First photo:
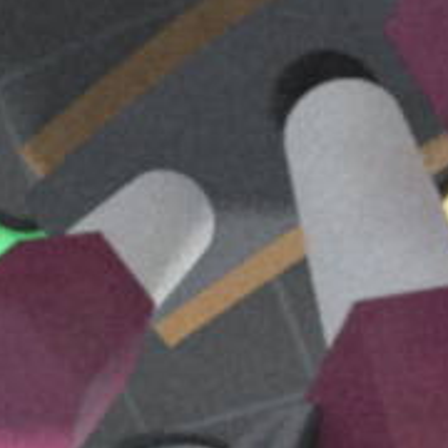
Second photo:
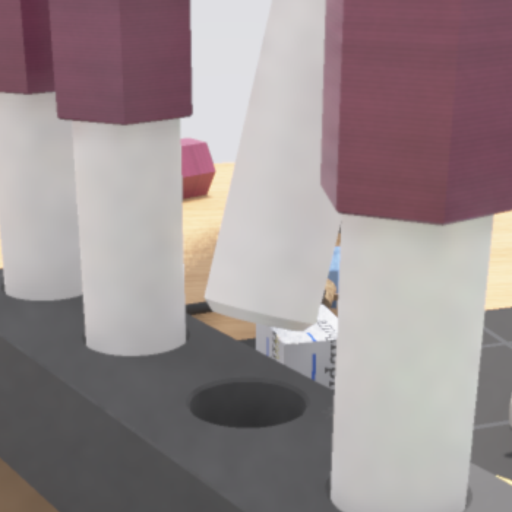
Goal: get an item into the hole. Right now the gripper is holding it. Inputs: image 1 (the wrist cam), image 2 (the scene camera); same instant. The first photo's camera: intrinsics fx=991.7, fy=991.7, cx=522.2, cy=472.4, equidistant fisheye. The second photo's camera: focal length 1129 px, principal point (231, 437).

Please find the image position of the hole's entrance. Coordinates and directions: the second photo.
(247, 401)

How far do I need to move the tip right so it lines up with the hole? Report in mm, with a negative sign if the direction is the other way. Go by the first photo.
-5

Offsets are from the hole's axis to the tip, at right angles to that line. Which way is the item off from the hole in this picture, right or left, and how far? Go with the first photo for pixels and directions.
Right, 5 mm

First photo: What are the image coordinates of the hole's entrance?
(326, 106)

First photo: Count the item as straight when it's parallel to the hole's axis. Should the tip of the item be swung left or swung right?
It should be swung right.

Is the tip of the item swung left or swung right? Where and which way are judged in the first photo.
It's swung left.

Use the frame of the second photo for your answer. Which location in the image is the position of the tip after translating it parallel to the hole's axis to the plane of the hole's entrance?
(257, 389)

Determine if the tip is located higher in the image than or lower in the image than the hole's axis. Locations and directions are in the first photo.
lower

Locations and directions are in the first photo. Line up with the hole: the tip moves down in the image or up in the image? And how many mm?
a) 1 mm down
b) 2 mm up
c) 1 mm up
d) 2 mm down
b

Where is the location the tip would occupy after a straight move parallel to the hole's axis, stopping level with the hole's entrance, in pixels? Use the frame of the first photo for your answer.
(354, 115)

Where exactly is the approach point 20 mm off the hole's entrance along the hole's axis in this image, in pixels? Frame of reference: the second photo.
(247, 298)

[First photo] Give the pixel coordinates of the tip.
(343, 130)

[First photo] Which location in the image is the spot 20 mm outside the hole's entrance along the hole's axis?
(306, 126)

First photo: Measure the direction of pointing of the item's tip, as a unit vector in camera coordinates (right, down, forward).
[-0.28, -0.69, 0.67]

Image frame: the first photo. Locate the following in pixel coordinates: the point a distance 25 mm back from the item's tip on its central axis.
(364, 196)

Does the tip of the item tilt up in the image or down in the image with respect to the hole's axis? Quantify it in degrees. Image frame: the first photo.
14° up

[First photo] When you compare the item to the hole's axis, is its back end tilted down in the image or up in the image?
down

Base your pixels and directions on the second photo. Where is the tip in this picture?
(257, 321)

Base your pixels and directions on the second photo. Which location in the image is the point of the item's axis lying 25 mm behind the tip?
(289, 185)

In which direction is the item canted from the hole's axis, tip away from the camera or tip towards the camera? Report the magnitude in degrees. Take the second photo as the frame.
17° towards

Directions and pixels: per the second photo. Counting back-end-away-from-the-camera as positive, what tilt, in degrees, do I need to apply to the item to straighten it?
-17 degrees
